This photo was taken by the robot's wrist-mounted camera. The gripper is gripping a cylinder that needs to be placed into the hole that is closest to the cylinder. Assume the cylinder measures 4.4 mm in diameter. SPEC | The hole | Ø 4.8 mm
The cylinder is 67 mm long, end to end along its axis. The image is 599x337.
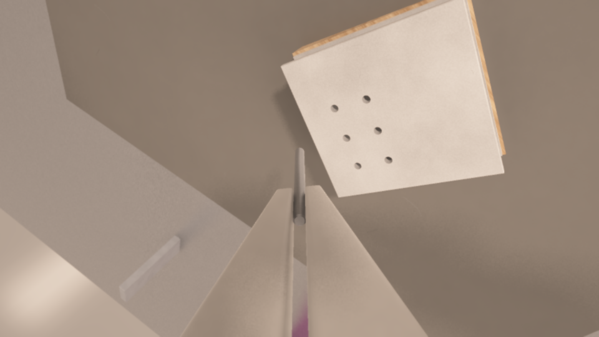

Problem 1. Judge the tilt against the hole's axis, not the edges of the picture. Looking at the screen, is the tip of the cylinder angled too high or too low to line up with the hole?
Too low

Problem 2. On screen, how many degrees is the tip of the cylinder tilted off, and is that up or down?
12°, down

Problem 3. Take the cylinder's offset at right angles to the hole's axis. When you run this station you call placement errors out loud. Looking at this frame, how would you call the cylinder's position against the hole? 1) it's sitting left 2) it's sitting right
1

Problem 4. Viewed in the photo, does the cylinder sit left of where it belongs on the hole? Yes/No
Yes

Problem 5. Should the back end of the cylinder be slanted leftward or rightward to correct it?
It should be slanted leftward.

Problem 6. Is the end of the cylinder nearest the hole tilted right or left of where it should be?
left

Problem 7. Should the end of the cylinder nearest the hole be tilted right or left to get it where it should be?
right

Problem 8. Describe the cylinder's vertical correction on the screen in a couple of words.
Move it up
